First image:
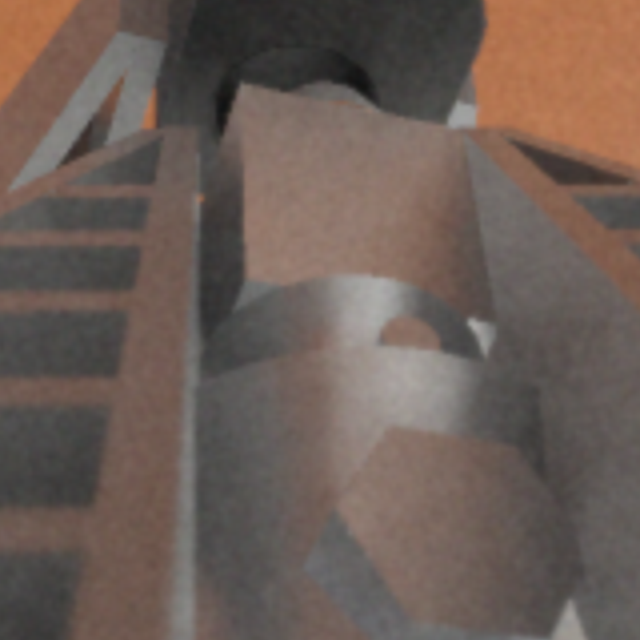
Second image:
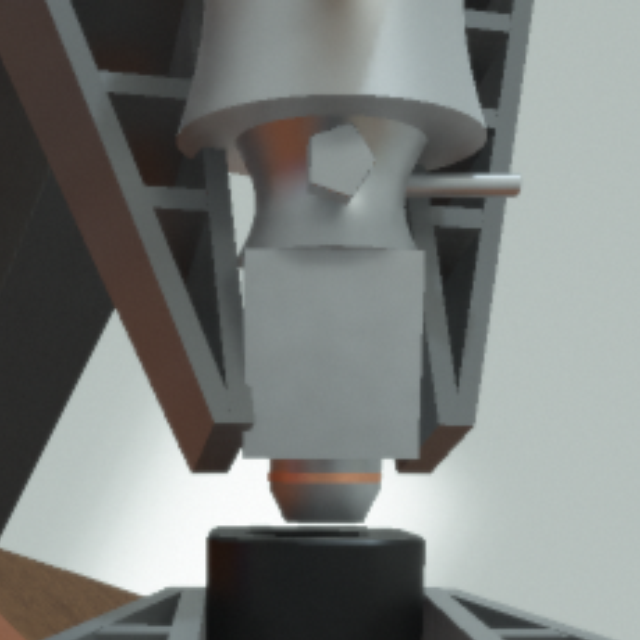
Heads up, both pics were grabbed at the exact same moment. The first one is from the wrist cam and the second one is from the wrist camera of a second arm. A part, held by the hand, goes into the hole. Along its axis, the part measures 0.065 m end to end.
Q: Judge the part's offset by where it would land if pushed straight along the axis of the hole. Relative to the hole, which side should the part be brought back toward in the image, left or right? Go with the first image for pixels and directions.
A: Left
